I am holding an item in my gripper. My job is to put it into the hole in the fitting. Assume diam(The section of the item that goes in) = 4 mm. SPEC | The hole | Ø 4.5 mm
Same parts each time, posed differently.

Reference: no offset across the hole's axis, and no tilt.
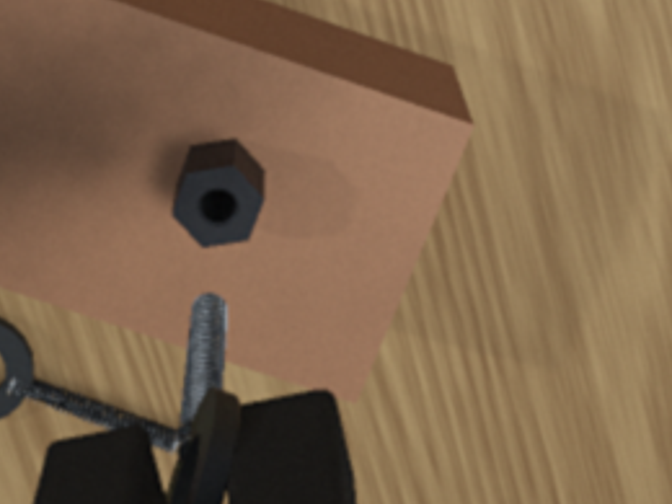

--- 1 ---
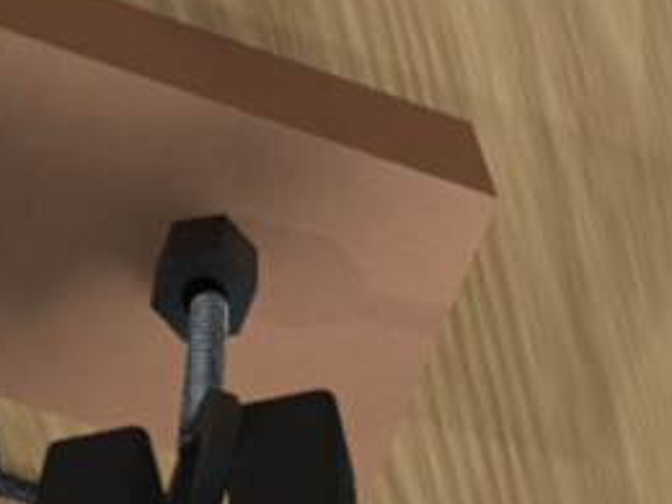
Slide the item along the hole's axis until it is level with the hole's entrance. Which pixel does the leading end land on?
(209, 307)

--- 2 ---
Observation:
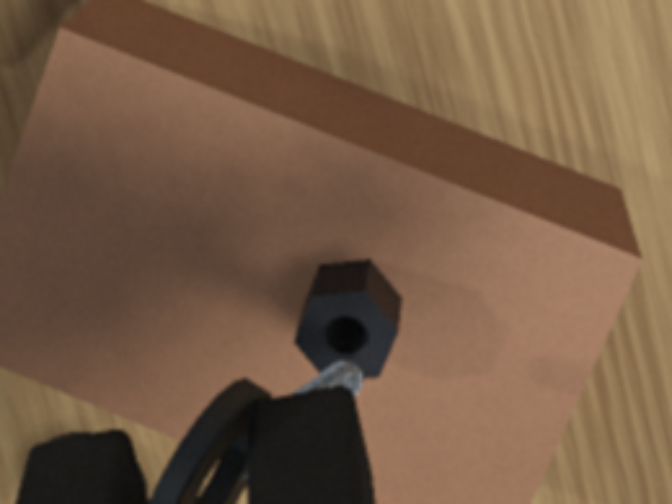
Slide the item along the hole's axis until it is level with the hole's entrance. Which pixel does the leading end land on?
(351, 348)

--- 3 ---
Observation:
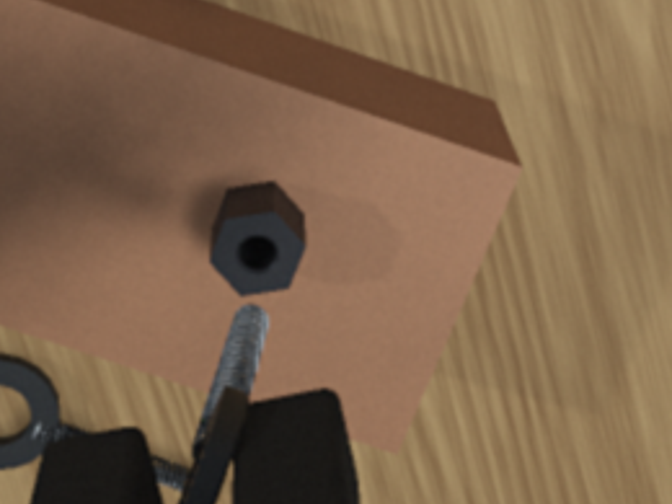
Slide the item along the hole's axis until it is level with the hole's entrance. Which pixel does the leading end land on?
(253, 246)

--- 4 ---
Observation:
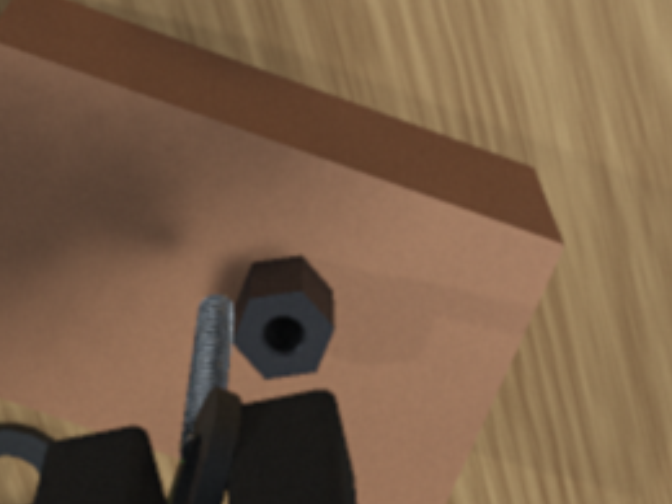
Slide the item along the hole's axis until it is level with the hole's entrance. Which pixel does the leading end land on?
(219, 282)

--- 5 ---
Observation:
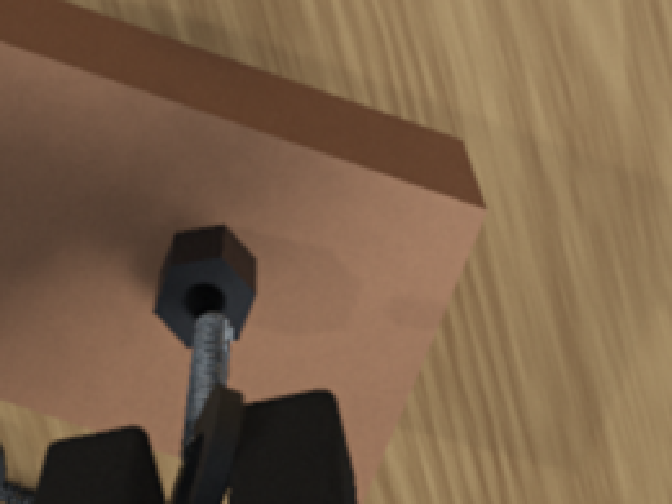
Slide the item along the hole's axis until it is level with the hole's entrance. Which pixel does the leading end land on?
(215, 301)

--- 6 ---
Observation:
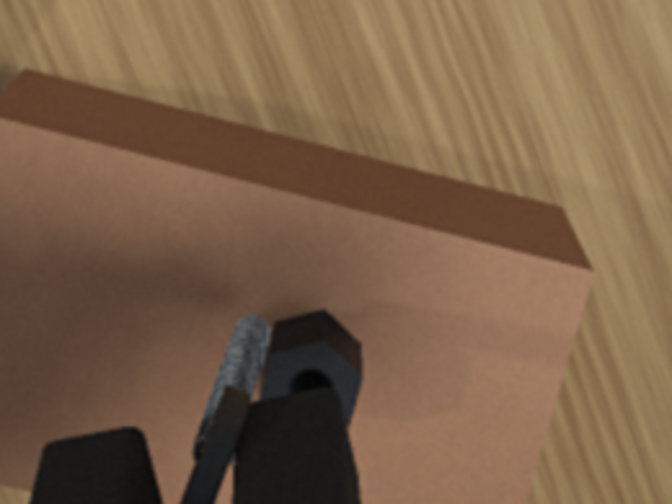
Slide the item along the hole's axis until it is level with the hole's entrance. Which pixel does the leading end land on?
(253, 328)

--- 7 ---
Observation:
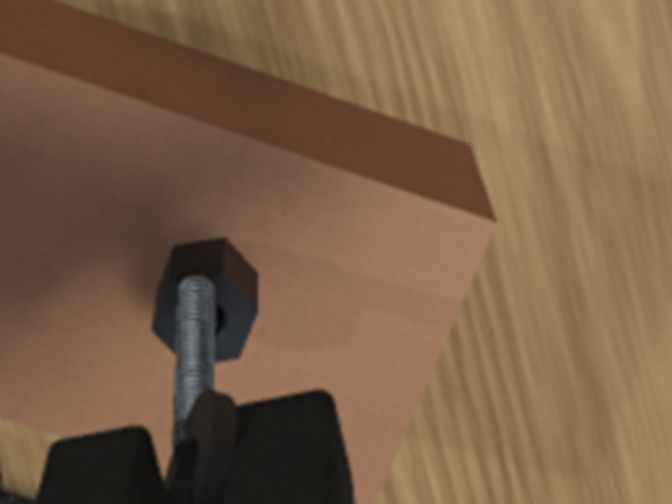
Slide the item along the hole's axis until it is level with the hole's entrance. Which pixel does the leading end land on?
(197, 288)
